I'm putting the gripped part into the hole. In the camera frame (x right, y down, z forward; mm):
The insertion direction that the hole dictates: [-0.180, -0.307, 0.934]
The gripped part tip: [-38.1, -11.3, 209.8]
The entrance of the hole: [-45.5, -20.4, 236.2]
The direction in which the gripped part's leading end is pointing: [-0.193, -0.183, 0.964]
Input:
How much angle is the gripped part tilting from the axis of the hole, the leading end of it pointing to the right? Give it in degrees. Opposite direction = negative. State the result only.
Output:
-1

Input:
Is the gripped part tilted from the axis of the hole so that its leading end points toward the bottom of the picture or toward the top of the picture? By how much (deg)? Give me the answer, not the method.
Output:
7° down

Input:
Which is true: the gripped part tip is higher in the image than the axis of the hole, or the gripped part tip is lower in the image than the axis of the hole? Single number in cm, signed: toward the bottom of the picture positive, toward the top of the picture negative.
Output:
0.0

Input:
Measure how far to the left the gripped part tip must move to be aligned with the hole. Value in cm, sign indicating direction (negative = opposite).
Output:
0.2
